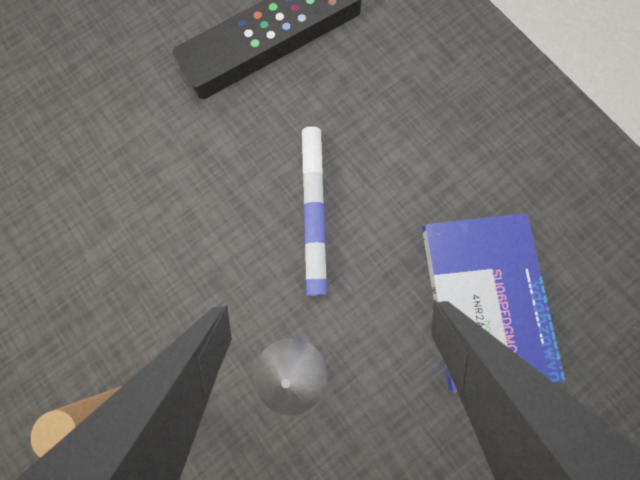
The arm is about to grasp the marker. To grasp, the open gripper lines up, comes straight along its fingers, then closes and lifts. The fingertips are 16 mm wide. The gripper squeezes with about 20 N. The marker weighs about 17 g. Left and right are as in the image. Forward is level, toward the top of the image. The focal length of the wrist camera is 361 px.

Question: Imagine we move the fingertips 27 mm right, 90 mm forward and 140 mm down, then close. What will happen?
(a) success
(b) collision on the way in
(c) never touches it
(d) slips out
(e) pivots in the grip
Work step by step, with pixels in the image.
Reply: Open fingertips: (313, 206) and (411, 203)
Their height above the table: 8 mm
Way in: a finger hits the marker at (312, 220).
Answer: b
